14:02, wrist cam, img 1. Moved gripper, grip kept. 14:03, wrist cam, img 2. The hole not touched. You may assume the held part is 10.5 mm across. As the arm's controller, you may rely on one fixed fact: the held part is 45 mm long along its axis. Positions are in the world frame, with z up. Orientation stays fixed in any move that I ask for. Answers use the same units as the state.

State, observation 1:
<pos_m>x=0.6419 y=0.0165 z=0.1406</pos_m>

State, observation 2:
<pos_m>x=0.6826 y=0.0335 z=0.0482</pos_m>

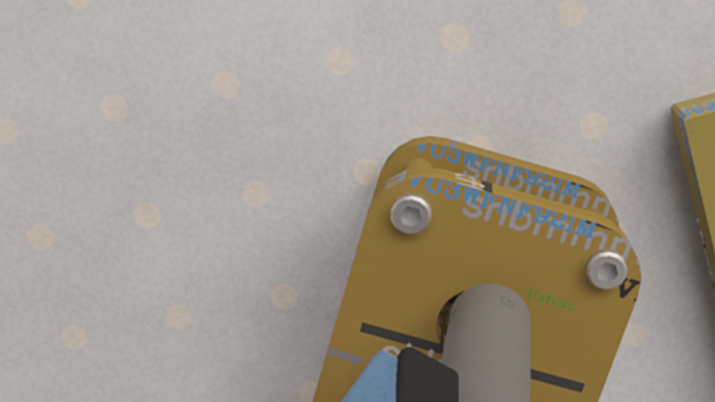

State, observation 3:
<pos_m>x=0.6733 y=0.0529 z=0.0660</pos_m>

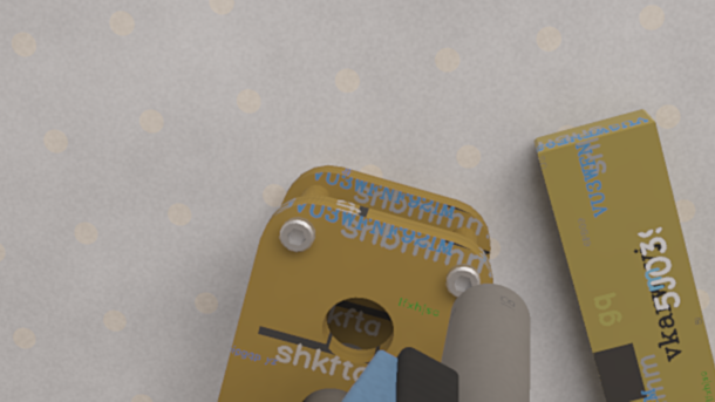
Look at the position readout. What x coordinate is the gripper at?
0.6733
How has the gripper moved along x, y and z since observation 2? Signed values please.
x=-0.0093 y=0.0194 z=0.0178
